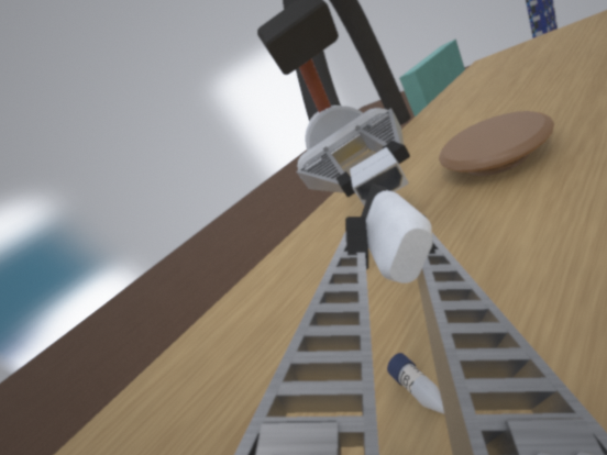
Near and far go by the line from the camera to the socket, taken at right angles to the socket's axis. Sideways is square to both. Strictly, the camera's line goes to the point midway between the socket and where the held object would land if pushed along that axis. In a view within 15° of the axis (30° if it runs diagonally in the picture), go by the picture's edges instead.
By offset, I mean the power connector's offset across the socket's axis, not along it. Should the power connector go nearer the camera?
Yes

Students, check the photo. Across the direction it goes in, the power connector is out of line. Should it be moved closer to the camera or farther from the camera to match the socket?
Closer

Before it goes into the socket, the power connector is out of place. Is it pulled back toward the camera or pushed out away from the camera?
Pushed out

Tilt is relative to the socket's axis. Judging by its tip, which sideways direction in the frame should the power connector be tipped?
Right

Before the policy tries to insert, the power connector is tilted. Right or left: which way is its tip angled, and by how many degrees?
Left, 7.5 degrees

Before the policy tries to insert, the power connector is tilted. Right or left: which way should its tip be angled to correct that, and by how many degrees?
Right, 7.5 degrees

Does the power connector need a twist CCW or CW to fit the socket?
It needs a 39.5° twist CW.

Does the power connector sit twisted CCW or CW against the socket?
It sits twisted 39.5° CCW.

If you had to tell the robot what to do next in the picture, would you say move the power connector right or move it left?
I'd say move it right.

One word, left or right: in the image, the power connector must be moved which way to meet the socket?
right

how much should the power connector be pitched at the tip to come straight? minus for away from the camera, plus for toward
+5.0°

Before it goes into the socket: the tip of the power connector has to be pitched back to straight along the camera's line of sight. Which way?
Toward the lens
